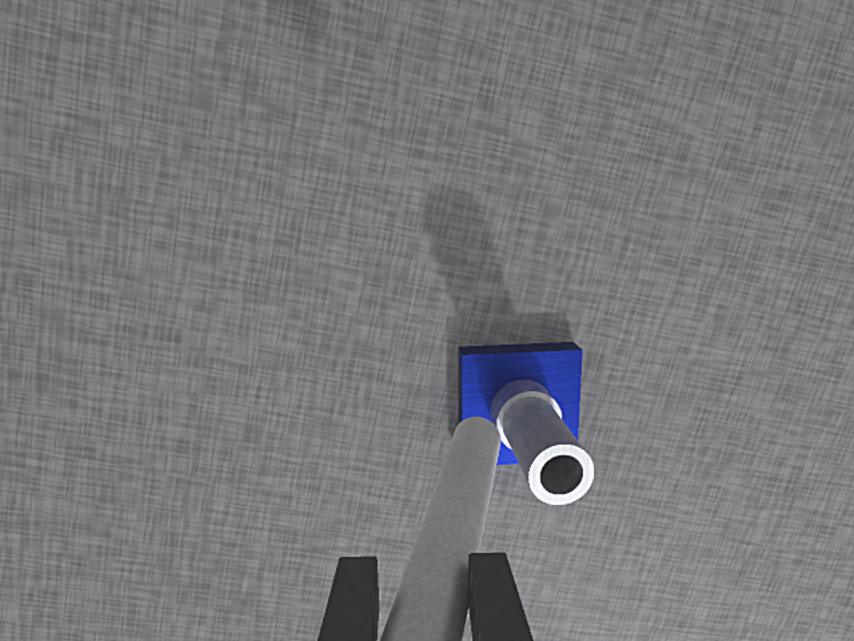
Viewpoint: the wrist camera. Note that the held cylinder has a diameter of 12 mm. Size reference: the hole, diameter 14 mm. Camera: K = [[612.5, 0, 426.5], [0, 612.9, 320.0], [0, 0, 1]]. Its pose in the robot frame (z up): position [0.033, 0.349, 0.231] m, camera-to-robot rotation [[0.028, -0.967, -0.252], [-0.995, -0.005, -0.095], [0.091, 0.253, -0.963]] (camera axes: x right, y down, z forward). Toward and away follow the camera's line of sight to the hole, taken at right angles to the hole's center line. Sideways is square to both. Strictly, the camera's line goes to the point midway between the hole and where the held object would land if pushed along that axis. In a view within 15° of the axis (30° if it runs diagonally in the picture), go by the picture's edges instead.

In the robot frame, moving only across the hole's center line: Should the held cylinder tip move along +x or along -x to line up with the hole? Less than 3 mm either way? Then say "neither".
-x
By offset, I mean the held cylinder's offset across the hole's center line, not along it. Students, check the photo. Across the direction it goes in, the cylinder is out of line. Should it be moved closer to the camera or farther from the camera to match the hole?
Farther
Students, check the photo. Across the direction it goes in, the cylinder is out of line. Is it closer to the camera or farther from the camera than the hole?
Closer
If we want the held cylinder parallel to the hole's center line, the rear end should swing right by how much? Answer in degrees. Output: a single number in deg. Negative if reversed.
16
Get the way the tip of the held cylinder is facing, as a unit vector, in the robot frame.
[0.04, -0.29, -0.96]
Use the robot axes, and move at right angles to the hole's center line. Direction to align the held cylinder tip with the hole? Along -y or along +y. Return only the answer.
-y
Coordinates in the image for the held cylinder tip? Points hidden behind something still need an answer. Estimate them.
(477, 438)
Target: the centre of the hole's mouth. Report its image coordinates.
(561, 475)
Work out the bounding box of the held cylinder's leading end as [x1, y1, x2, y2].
[454, 416, 500, 459]
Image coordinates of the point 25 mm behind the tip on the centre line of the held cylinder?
(462, 491)
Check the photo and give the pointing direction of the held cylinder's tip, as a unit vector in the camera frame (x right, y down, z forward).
[0.20, -0.28, 0.94]
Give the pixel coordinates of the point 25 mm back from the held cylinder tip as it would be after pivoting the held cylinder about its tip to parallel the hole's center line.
(497, 489)
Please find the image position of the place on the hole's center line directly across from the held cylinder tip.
(591, 524)
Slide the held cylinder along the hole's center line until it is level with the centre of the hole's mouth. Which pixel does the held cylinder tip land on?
(462, 398)
